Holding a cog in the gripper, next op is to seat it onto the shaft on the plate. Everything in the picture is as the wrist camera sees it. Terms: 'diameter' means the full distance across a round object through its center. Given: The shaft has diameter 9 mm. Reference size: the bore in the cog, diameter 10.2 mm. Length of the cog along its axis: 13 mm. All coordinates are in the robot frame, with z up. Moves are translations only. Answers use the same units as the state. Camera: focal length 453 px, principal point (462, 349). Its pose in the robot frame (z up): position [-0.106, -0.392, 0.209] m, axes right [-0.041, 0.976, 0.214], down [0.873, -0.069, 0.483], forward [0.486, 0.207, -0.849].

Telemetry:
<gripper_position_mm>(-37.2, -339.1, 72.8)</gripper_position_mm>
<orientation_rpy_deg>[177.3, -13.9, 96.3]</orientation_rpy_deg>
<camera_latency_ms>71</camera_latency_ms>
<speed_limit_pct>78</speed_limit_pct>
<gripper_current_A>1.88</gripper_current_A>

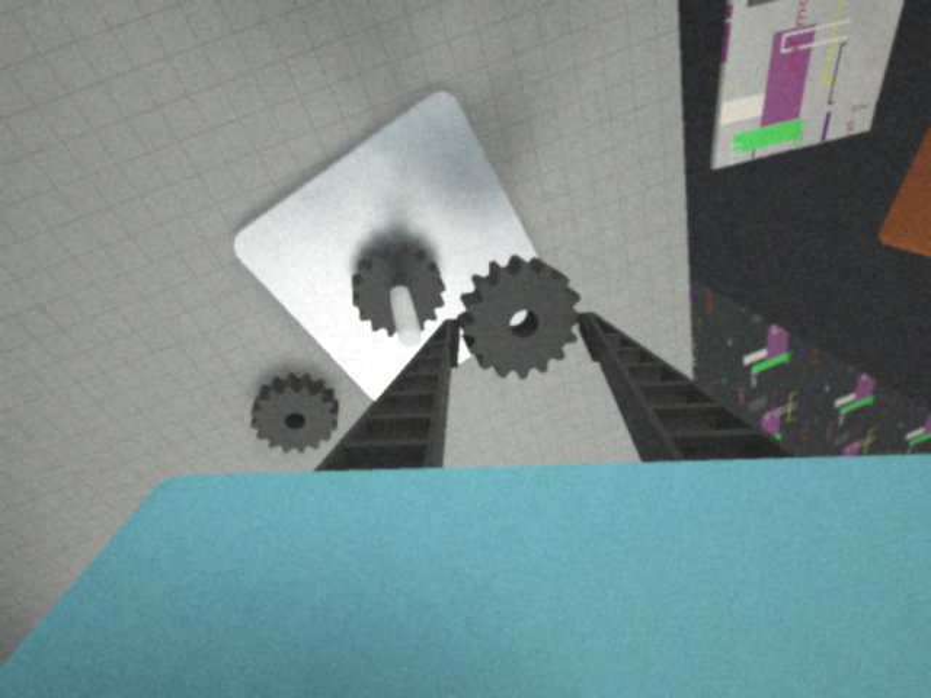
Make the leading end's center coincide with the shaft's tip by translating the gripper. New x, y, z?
(-26.3, -376.6, 68.0)
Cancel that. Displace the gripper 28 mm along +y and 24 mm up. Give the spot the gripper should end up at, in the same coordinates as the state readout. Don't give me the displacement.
(-37.2, -311.1, 96.8)
